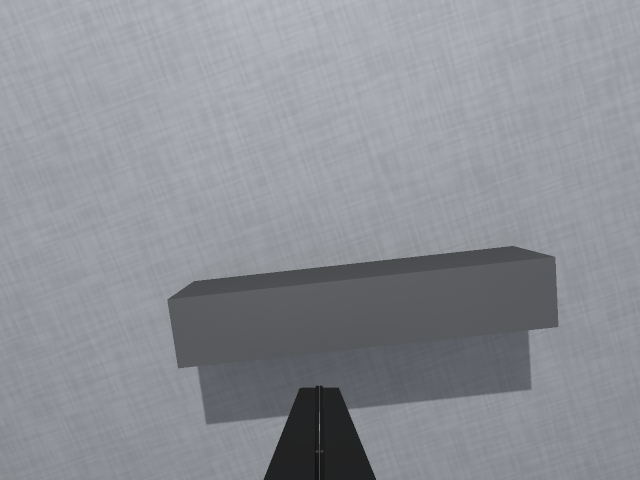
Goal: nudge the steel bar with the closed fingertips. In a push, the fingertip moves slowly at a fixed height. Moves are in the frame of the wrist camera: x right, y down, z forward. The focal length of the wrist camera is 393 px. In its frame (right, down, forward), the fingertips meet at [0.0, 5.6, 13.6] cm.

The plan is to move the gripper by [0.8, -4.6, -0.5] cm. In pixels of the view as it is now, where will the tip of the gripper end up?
[341, 269]

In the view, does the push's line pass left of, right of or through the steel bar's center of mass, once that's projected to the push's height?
Left of it

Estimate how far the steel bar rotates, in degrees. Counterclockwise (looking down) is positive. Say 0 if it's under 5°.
-26
